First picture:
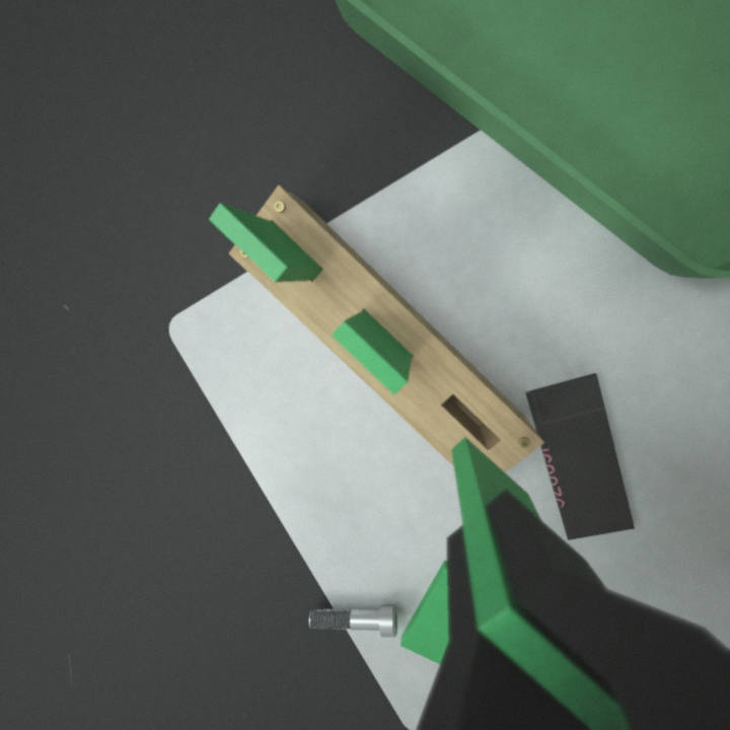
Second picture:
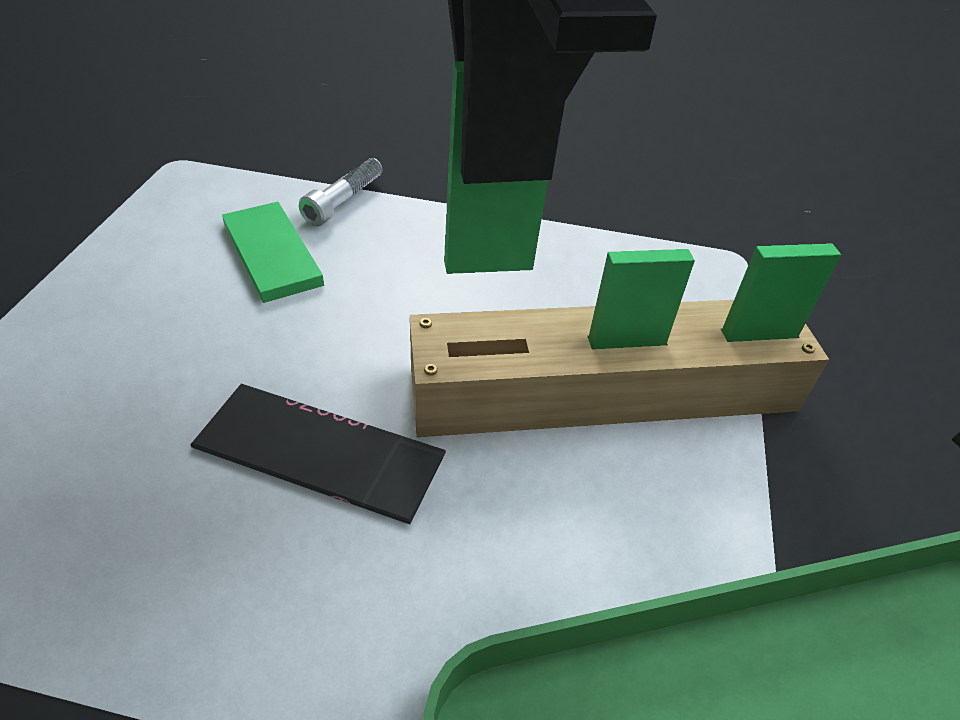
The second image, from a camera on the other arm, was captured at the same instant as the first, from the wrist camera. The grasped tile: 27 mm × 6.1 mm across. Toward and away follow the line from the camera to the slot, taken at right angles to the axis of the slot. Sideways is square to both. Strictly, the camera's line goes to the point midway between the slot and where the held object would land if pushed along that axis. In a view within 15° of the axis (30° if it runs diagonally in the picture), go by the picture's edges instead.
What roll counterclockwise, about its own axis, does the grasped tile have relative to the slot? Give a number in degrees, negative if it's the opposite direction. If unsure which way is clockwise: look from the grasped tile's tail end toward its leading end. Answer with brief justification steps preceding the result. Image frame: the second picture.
Across its leading end, its midline runs from (445, 267) to (530, 264)
Matched to the slot, that would run from (445, 267) to (531, 265)
So it's rolled about 2° counterclockwise
Final answer: 2
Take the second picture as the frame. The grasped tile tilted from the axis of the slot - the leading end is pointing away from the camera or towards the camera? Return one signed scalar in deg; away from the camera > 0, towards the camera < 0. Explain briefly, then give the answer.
If it were straight, the grasped tile would be seen about 52° from end-on
It's seen about 51° from end-on
Its tail end leans 52 - 51 = 1° towards the camera, so its leading end points away from the camera
Final answer: 1
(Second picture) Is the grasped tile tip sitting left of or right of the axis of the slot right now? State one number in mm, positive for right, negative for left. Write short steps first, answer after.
Leading end at (488, 266), slot at (488, 347)
Gap along the axis ≈ 35.8 mm
Pushed straight in, it lands at (482, 348)
Its miss has a component of 5.7 px left
Scale that way ≈ 2.89 px/mm
Offset = 5.7 / 2.89 = 2.0 mm
Final answer: -2.0
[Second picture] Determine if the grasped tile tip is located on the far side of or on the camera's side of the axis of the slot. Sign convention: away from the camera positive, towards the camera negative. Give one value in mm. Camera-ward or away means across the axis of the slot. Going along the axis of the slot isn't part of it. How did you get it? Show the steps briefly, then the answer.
The second picture: leading end at (488, 266), slot at (488, 347)
The first picture: leading end at (489, 471), slot at (470, 422)
Let g be the gap along the axis, d the offset away from the second picture's camera, and s the offset to the right in the second picture
s ≈ -2.0 mm
In the second picture it looks 25.2 mm out along the axis: 0.71 g + 0.7 d = 25.2
In the first picture it looks 1.0 mm across the axis (right is positive): -0.96 d - 0.29 s = 1.0
Solving: g = 35.9 mm, d = -0.4 mm
Final answer: -0.4
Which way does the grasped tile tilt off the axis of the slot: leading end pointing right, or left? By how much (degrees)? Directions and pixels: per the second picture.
1 degree left
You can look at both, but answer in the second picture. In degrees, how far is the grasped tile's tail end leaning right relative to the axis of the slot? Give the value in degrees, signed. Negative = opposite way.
1
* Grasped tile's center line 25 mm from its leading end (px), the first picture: (506, 520)
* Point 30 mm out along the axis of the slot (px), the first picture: (481, 457)
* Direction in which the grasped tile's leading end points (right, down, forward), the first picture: [0.17, -0.21, 0.96]
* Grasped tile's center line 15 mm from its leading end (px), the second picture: (492, 226)
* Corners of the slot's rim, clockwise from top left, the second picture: (446, 342), (525, 338), (529, 352), (448, 357)
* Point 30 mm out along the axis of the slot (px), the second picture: (493, 280)
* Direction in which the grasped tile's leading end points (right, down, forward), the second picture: [-0.08, 0.69, 0.72]
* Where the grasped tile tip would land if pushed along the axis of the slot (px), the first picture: (474, 425)
